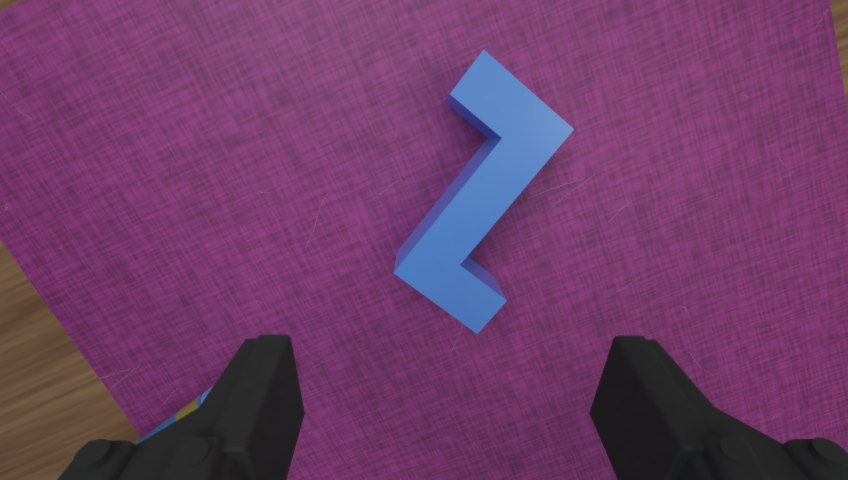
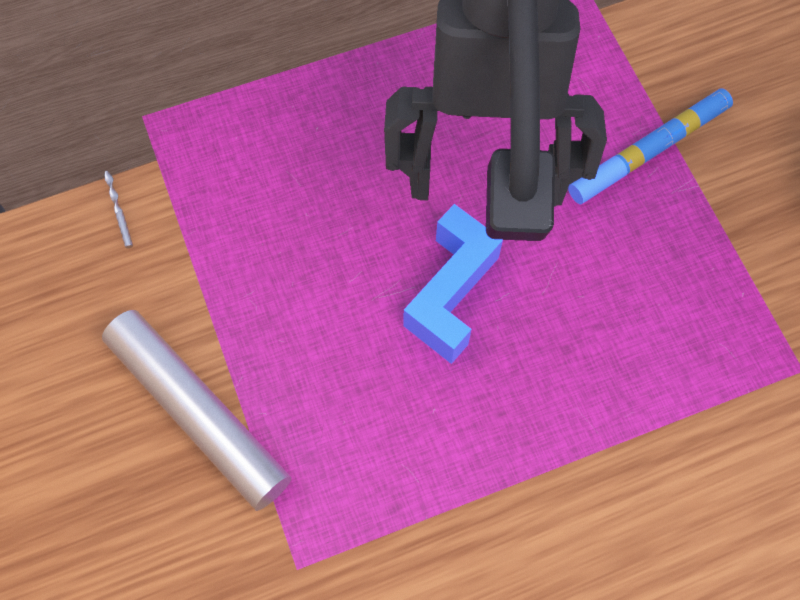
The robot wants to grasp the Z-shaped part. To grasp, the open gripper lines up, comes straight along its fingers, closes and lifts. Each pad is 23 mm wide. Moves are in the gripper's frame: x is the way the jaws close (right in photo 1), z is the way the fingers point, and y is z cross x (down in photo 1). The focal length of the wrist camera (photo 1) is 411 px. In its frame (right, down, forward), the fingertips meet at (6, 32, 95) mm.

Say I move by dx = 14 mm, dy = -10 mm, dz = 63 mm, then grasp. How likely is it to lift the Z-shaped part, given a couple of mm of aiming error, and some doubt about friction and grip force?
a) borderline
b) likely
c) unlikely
c
